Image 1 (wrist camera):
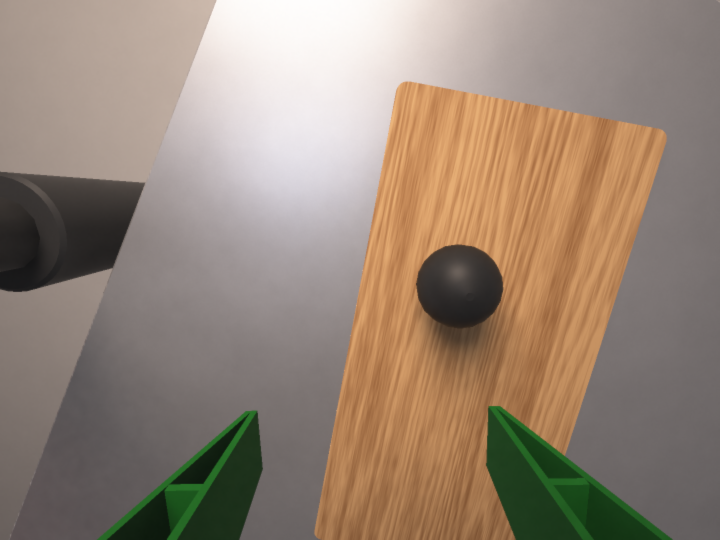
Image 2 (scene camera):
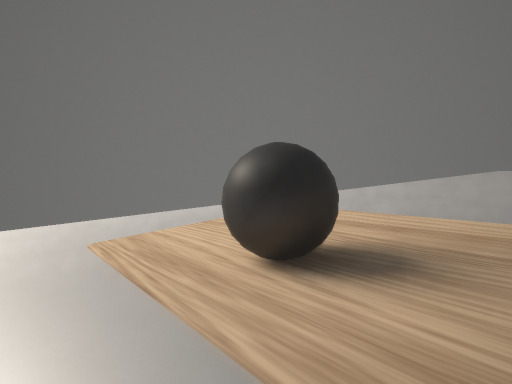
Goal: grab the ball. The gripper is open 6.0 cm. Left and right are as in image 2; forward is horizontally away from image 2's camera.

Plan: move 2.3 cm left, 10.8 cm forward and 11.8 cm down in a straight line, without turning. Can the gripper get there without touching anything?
Yes.
